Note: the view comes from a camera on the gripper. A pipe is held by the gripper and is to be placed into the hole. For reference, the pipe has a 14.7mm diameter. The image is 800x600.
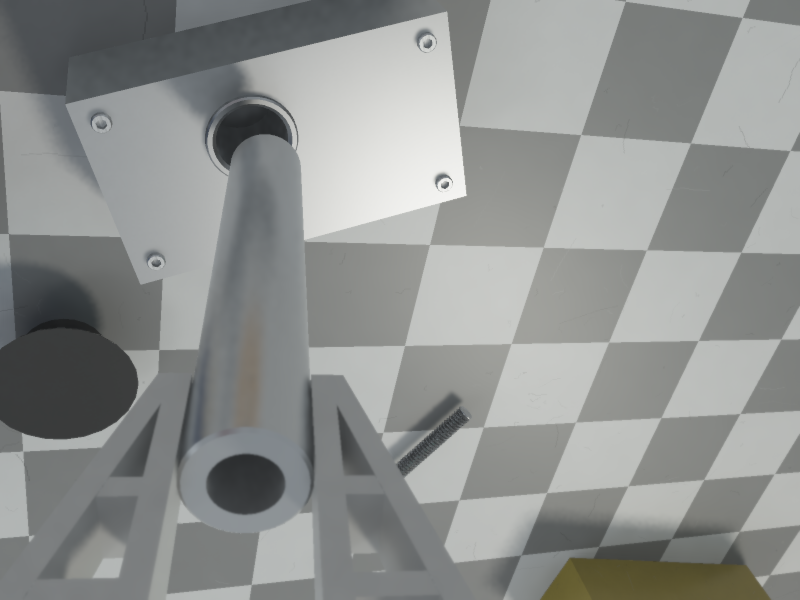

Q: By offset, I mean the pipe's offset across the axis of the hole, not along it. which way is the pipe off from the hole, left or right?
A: right
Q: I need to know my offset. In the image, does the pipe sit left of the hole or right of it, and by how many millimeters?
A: Right of it, 0.9 mm
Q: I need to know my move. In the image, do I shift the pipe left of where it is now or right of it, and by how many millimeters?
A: Left of it, 0.9 mm
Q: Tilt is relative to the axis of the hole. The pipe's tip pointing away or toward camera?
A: away
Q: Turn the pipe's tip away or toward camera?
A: toward
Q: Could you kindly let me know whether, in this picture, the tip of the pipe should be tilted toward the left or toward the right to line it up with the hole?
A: The tip should be tilted toward the left.
